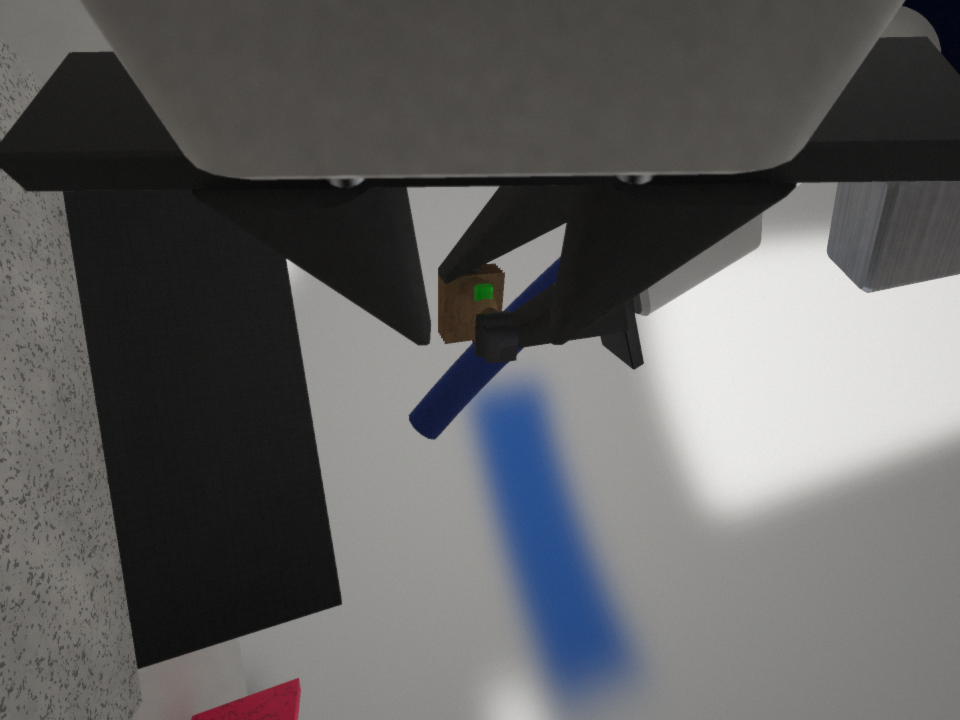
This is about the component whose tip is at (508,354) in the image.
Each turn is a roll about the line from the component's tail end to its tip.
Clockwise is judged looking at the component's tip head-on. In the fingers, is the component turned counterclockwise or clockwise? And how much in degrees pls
25° clockwise
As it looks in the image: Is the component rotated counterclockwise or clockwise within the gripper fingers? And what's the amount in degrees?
25° clockwise
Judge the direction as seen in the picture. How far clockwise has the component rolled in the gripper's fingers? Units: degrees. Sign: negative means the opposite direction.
25
